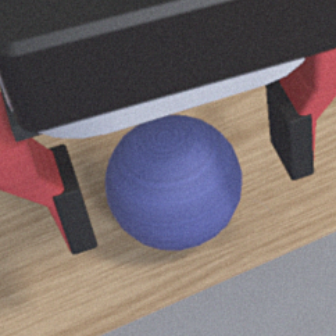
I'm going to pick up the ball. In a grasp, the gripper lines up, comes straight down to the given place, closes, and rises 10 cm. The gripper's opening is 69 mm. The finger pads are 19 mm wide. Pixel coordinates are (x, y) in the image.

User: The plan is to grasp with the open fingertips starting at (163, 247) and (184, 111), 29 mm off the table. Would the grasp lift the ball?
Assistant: Yes
